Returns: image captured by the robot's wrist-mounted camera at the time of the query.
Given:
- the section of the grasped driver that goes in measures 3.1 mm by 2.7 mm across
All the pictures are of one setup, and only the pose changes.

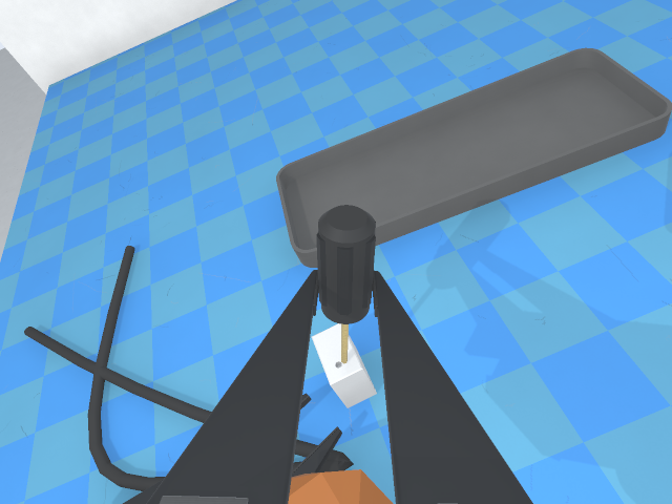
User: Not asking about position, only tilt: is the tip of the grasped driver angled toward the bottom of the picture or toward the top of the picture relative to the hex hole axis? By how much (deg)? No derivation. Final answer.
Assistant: down, 8 degrees
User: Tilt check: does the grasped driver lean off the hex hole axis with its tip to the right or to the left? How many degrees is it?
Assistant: left, 16 degrees
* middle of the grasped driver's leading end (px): (344, 361)
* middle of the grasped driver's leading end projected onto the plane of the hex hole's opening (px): (344, 361)
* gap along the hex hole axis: 0.6 mm

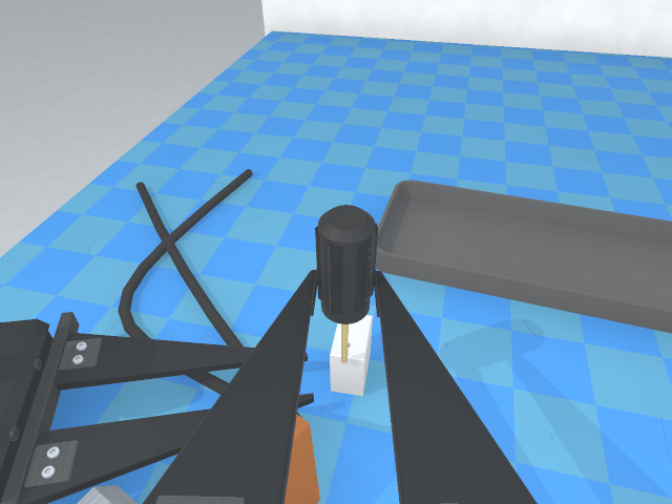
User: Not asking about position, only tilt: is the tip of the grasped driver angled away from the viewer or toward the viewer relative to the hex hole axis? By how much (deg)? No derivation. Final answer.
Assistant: away, 2 degrees
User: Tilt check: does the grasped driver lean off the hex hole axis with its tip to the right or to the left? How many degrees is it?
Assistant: 0 degrees
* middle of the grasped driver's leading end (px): (344, 361)
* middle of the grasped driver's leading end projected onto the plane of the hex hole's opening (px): (344, 361)
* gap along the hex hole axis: 0.2 mm

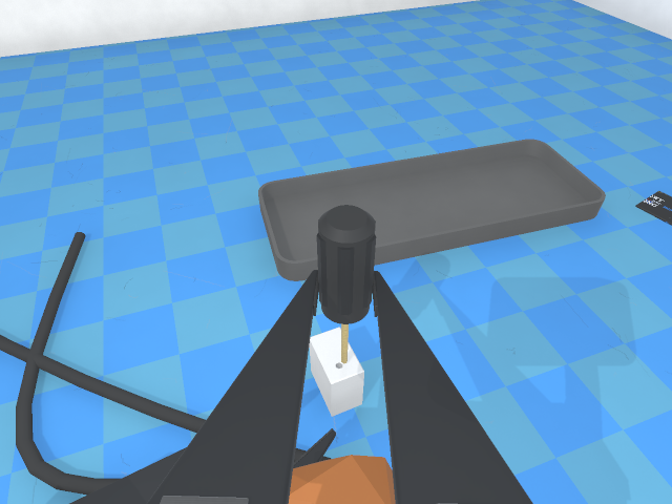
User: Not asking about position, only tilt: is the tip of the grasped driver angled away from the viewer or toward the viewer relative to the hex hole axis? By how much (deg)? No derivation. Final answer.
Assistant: 0 degrees
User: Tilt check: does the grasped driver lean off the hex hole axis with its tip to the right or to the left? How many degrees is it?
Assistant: 0 degrees
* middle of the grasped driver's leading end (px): (344, 361)
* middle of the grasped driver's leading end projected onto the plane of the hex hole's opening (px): (344, 363)
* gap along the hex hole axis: 1.6 mm

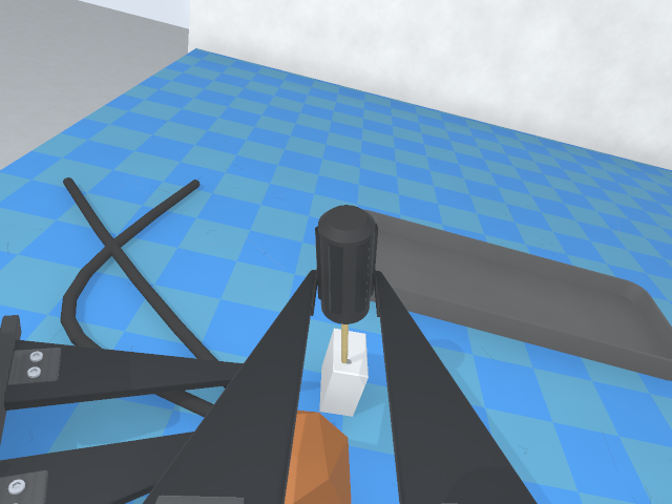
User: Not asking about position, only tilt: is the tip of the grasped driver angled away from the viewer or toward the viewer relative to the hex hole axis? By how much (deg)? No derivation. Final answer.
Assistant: away, 12 degrees
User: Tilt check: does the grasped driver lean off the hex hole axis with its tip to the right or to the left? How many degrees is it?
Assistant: right, 10 degrees
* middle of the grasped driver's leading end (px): (344, 361)
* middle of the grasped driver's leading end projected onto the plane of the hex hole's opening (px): (343, 363)
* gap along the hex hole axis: 1.3 mm

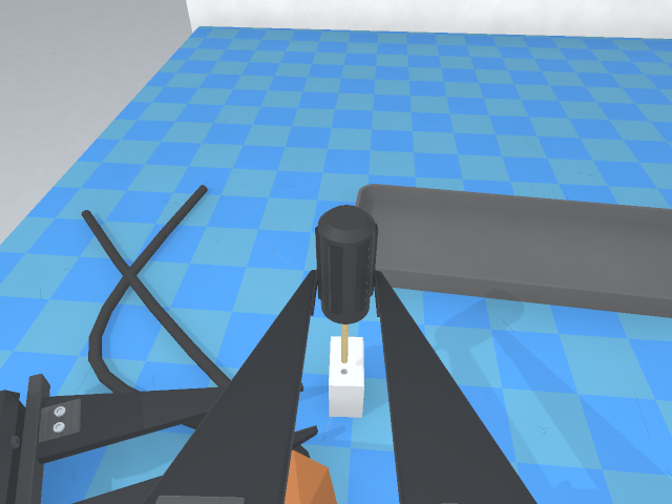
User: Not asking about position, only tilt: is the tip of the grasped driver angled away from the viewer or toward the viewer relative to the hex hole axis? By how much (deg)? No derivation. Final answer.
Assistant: 0 degrees
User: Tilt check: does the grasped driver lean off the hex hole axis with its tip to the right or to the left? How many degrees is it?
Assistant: 0 degrees
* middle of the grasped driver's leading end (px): (344, 361)
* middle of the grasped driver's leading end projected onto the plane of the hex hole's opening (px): (344, 371)
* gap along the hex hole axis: 8.7 mm

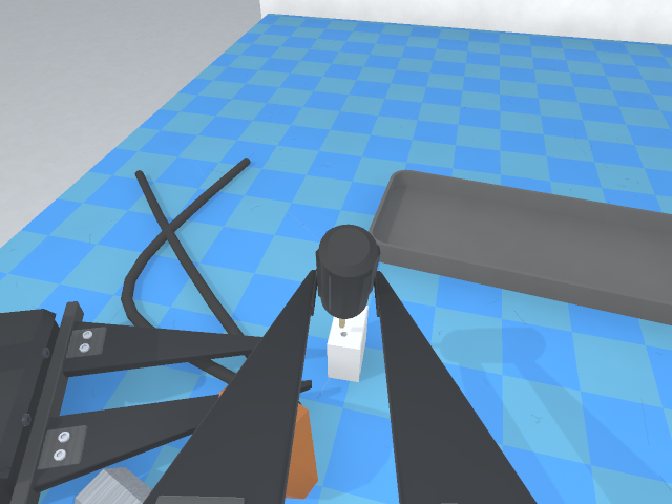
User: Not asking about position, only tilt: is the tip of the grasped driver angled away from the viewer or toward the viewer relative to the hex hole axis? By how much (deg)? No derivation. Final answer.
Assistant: away, 20 degrees
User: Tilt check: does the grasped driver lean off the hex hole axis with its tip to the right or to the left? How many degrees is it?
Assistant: left, 1 degree
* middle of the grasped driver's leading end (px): (341, 325)
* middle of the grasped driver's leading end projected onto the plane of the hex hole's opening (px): (341, 333)
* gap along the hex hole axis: 6.4 mm

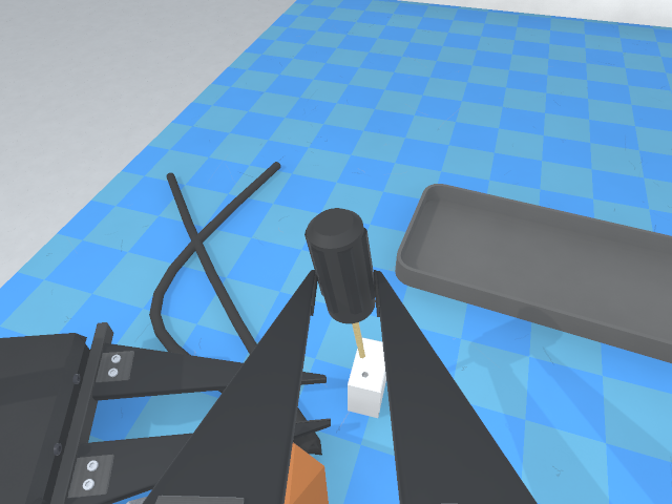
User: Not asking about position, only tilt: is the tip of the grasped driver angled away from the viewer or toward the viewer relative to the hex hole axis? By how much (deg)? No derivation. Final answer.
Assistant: toward, 1 degree
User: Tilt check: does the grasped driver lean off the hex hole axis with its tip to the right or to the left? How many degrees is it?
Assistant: right, 8 degrees
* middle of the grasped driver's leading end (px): (362, 355)
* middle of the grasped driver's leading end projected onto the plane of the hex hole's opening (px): (361, 375)
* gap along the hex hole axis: 19.0 mm
